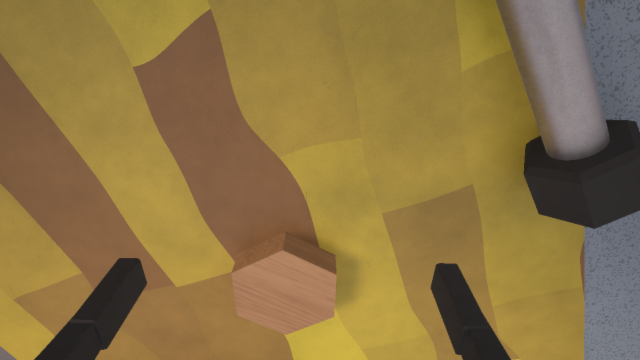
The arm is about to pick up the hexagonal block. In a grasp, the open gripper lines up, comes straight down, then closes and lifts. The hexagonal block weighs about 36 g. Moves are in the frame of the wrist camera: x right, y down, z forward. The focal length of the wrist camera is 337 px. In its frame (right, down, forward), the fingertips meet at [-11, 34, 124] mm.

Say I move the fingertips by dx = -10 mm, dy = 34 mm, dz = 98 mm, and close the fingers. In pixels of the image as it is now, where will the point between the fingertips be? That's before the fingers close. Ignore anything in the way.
[287, 284]

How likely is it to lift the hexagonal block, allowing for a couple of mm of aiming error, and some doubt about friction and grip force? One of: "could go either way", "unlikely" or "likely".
likely

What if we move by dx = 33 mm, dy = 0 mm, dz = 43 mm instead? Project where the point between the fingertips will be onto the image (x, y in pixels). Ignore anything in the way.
[364, 249]

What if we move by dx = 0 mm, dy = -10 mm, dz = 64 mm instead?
[299, 223]

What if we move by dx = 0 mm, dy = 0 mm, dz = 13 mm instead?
[291, 264]

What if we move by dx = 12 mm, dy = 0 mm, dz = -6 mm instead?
[321, 277]
